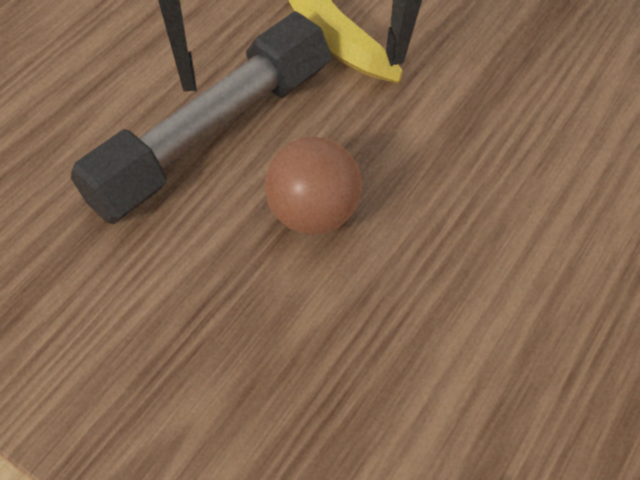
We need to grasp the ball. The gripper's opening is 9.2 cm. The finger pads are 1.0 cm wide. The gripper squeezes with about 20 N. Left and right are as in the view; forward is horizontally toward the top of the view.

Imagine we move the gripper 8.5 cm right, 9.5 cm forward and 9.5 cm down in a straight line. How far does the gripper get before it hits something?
All the way
